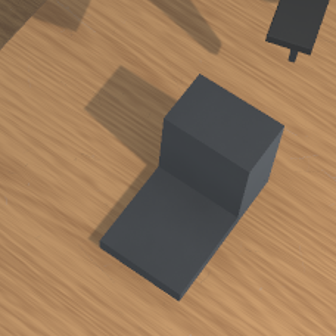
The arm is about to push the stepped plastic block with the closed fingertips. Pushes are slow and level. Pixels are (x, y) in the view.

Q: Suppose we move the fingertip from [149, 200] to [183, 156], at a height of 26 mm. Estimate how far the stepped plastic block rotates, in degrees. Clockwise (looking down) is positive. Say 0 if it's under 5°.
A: 18
